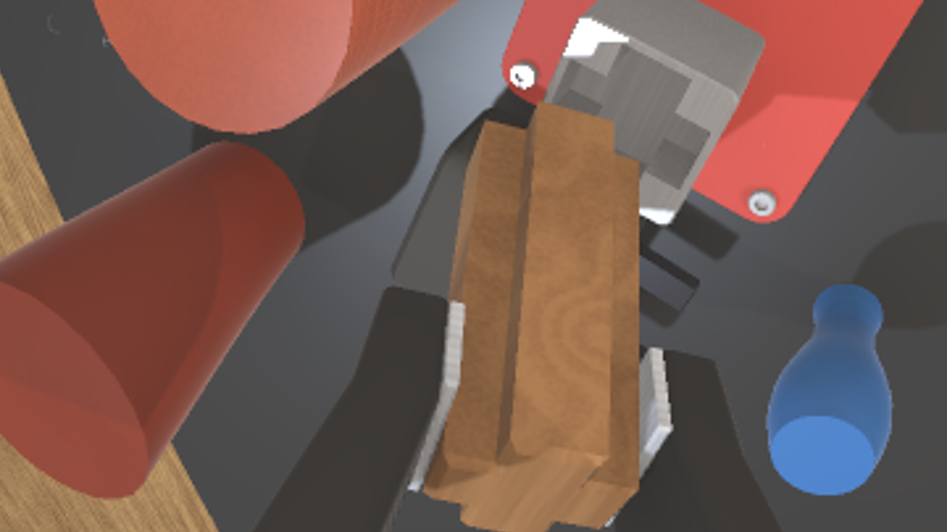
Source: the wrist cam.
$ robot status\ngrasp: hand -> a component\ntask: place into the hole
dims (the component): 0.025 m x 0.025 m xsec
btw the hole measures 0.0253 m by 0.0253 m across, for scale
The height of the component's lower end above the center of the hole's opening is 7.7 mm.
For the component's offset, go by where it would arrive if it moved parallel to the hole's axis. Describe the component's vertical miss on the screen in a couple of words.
Too far down
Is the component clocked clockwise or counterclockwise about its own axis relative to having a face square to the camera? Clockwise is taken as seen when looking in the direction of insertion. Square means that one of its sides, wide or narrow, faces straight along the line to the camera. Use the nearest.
clockwise
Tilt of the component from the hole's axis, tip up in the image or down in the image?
up
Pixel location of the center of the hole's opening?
(625, 124)
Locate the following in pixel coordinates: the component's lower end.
(551, 160)
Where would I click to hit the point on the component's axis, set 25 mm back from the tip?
(543, 282)
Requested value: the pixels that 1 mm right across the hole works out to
6.0
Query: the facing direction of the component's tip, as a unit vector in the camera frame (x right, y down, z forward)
[0.06, -0.85, 0.53]
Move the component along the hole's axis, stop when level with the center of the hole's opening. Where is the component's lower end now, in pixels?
(567, 140)
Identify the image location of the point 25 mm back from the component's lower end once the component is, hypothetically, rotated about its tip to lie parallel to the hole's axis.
(492, 236)
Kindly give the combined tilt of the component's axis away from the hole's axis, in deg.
24.1°
